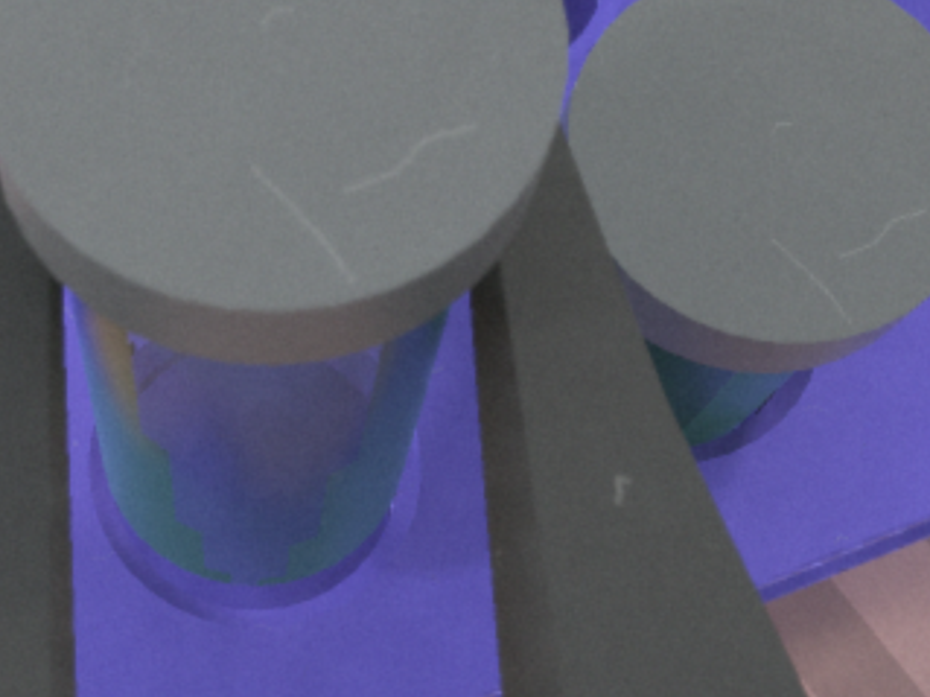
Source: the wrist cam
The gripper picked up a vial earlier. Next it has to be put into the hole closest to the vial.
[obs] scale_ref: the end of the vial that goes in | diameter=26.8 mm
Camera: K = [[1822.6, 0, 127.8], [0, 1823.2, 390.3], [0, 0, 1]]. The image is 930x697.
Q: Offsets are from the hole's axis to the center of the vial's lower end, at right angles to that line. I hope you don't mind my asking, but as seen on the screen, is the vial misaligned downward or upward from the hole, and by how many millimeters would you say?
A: Downward, 1.2 mm

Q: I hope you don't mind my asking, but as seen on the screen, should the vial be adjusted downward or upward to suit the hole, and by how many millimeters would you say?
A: Upward, 1.2 mm

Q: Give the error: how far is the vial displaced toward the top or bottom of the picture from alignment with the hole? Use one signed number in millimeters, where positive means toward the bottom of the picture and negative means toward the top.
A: +1.2 mm

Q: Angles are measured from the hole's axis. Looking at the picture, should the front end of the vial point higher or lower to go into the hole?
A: higher

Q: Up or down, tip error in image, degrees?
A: Down 4°

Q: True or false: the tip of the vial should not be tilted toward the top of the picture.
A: False
